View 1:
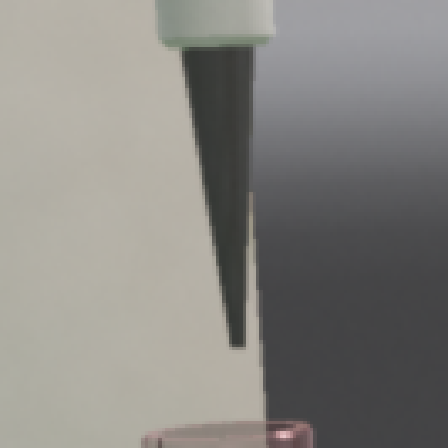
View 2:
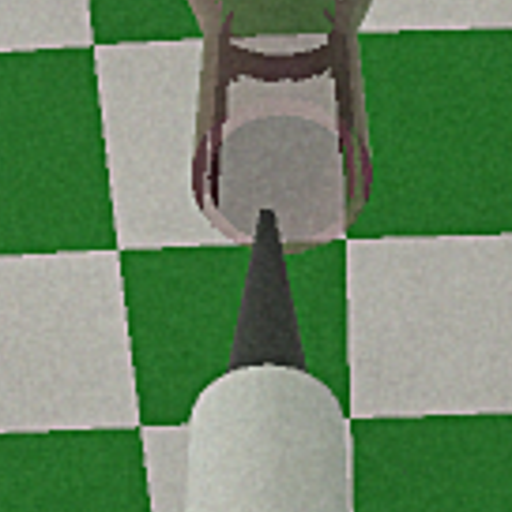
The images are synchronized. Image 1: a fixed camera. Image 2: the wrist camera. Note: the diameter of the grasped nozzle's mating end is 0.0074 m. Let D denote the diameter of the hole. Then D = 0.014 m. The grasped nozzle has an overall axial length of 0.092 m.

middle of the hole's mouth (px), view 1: (227, 430)
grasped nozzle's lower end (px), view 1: (237, 348)
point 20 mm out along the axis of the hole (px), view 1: (213, 233)
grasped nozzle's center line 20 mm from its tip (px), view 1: (224, 150)
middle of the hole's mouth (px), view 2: (281, 179)
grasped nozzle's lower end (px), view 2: (267, 215)
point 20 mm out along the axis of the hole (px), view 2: (282, 294)
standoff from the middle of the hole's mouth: 8 mm
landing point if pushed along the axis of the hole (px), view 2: (267, 171)
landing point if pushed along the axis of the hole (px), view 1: (243, 428)
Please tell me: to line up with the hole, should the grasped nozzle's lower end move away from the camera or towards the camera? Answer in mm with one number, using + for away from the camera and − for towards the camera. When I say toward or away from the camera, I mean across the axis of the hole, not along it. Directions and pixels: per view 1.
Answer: 0
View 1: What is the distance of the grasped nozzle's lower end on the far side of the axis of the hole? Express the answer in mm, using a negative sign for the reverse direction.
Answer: 0
